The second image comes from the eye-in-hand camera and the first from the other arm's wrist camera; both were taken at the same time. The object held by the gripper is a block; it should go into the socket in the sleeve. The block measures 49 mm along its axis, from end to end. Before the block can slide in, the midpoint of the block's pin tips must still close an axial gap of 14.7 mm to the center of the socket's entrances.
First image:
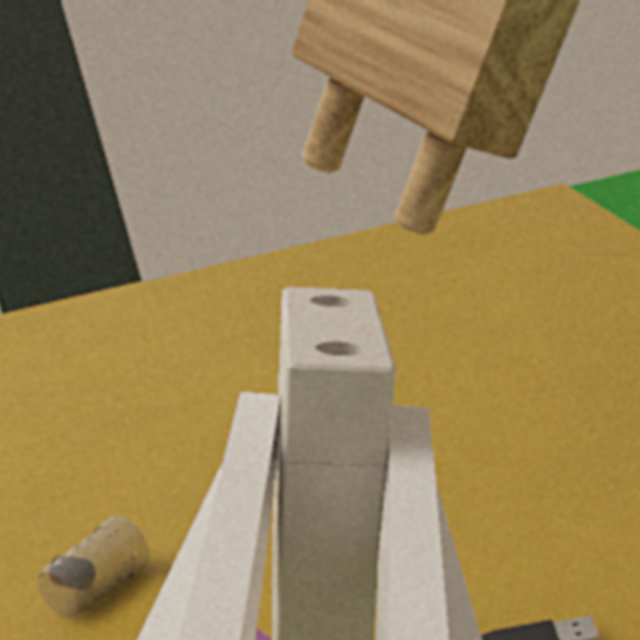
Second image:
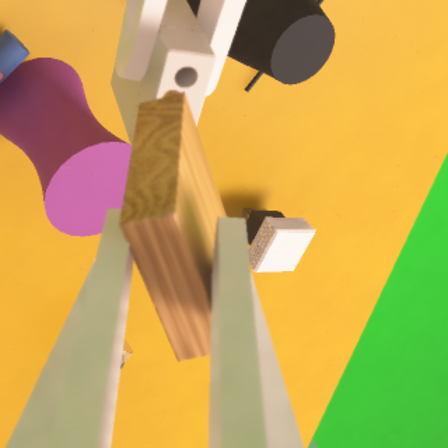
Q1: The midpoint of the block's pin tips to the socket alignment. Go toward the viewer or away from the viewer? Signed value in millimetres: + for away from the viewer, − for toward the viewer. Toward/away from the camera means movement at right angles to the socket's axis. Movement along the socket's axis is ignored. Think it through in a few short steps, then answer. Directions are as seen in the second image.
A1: The second image: tip at (186, 137), socket at (175, 113)
The first image: tip at (363, 197), socket at (334, 323)
Let g be the gap along the axis, d the offset away from the second image's camera, and s the offset to the right in the second image
s ≈ 0.2 mm
In the second image it looks 5.1 mm out along the axis: 0.56 g + 0.83 d = 5.1
In the first image it looks 13.1 mm out along the axis: 0.96 g + 0.23 d - 0.18 s = 13.1
Solving: g = 14.6 mm, d = -3.7 mm
So: 3.7
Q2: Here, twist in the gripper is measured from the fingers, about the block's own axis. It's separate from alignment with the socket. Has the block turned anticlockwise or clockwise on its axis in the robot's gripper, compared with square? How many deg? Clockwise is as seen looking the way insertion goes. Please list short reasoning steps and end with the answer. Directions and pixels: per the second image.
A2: Across its tip, its midline runs from (177, 140) to (196, 135)
Square in the fingers, that would run from (176, 136) to (197, 138)
So it's rolled about 21° anticlockwise
So: Anticlockwise, 21 degrees
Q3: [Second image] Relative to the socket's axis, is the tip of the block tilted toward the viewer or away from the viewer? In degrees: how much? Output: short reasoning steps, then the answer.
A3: Tip at (186, 137)
30 mm back along its center line: (181, 223)
If it were straight, that would be at (227, 232)
The difference has a component of 22.1 px toward the viewer
At about 4.33 px/mm, that's 22.1 / 4.33 = 5.1 mm
Its back end leans asin(5.1 / 30) = 10° that way, so its tip points away from the viewer
So: Away, 10 degrees
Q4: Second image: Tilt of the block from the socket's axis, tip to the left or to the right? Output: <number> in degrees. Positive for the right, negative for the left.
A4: 13
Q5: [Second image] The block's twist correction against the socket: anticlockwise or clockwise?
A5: The twist correction is clockwise.
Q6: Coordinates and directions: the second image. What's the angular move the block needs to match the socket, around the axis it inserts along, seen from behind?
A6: 32 degrees clockwise
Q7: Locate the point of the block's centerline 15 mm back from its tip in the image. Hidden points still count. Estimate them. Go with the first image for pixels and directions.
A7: (415, 52)
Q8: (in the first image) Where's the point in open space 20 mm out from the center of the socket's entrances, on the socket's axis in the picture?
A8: (345, 138)
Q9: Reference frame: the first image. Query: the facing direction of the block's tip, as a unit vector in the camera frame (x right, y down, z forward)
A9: [-0.34, 0.86, 0.39]
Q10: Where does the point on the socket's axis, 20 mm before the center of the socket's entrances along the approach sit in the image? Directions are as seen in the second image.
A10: (198, 167)
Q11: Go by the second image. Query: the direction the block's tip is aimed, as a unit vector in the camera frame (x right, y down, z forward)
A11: [0.02, -0.62, 0.78]
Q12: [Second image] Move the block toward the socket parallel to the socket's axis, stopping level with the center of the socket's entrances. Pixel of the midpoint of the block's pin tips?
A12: (170, 99)
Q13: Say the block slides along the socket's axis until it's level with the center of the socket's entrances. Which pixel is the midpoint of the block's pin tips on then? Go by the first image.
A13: (354, 333)
